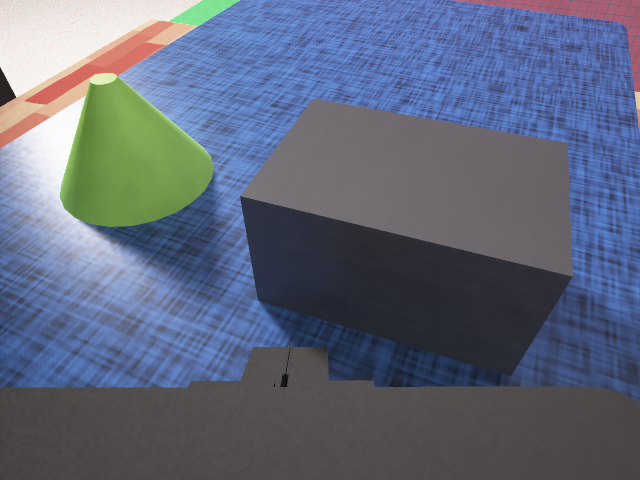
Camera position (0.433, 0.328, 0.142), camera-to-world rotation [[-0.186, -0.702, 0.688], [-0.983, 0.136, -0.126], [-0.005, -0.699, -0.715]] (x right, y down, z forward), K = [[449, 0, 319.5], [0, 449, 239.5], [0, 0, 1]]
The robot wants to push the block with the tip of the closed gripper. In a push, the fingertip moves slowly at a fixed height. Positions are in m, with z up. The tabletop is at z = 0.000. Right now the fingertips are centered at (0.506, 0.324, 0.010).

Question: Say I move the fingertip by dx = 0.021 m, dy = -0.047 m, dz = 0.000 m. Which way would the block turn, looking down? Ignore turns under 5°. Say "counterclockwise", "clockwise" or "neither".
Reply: counterclockwise
